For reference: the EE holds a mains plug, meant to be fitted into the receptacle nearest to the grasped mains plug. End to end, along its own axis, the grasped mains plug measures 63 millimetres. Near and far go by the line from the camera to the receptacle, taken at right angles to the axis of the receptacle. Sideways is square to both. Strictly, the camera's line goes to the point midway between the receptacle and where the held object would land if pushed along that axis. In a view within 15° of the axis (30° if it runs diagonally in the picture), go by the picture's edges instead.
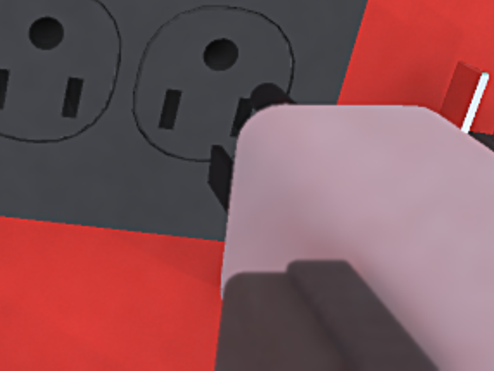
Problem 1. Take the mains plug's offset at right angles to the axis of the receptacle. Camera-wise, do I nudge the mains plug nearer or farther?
nearer
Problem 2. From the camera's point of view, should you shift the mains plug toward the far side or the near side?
The near side
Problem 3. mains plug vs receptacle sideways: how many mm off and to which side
1 mm, right
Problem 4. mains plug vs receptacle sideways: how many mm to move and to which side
1 mm, left
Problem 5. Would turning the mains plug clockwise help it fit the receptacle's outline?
Yes.
